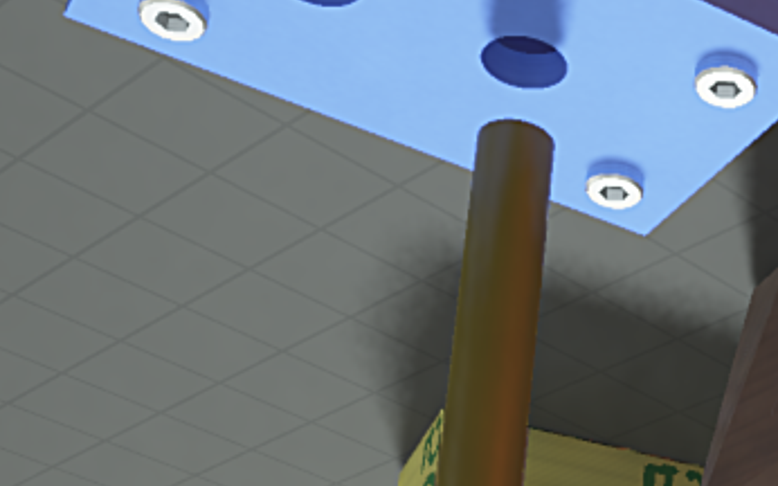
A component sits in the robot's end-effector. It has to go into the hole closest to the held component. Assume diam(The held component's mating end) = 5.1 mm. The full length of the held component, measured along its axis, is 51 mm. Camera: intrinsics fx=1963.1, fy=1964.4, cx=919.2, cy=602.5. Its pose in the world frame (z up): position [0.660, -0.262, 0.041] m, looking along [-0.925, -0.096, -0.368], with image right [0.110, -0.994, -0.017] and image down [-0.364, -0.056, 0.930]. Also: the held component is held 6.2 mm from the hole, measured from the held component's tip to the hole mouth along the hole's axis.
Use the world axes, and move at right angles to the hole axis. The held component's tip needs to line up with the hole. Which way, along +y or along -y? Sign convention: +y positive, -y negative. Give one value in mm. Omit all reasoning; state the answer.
0.0
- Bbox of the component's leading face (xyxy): [476, 118, 555, 163]
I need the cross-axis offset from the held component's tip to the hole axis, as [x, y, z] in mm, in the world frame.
[0.1, 0.0, 0.0]
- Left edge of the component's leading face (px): (476, 135)
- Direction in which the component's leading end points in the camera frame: [0.01, -0.93, 0.37]
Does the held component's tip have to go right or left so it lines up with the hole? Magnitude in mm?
0.0 mm
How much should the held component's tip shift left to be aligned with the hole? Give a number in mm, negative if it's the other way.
0.0
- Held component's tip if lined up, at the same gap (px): (515, 141)
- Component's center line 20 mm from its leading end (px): (487, 412)
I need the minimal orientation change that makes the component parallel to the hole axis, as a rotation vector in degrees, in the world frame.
[0, 0, 0]
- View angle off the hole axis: 54 deg
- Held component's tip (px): (516, 141)
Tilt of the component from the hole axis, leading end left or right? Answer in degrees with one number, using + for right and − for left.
0
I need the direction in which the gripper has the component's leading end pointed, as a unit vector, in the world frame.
[0.00, 0.00, -1.00]
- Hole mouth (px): (524, 63)
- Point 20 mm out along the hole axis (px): (495, 324)
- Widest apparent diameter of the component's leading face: 79 px
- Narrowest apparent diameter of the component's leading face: 44 px
